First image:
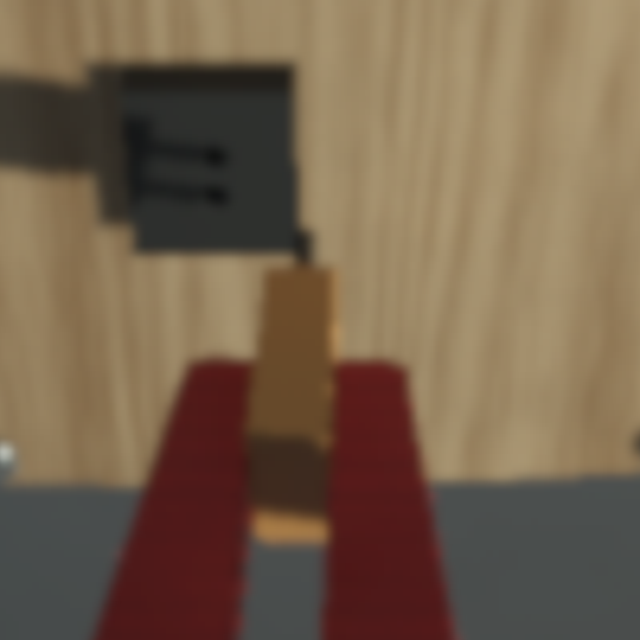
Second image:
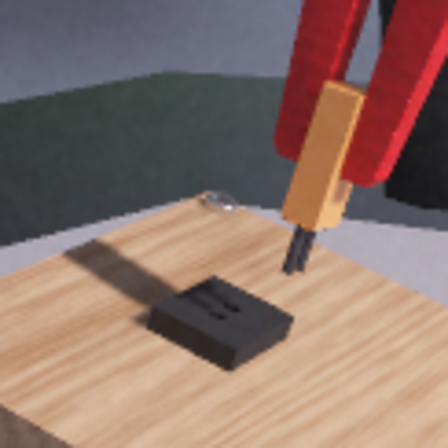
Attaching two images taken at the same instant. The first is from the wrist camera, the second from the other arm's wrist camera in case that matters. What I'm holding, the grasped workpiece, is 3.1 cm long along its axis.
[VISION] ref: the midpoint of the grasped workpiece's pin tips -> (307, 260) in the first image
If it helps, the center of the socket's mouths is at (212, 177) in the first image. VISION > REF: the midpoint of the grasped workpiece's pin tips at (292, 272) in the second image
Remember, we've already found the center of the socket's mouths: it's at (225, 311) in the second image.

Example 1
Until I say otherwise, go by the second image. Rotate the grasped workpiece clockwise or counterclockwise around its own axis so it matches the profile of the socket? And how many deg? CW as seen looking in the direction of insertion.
1.5 degrees clockwise
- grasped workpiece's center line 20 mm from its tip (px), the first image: (296, 402)

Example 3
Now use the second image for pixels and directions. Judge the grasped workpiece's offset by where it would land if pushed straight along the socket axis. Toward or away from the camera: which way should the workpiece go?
Away from the camera

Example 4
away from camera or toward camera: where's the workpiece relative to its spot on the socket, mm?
toward camera, 3 mm
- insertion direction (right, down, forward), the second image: [-0.26, 0.87, 0.42]

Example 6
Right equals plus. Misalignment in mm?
8 mm
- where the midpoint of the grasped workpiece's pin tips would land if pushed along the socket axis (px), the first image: (304, 173)
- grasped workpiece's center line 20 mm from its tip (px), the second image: (332, 154)
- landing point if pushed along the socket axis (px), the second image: (270, 333)

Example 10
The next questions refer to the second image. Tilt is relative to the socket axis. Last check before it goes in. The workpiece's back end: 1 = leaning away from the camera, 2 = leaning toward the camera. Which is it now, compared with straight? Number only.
1

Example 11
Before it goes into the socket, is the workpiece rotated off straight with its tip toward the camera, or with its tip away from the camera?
It's rotated with its tip toward the camera.
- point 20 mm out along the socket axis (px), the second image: (261, 202)
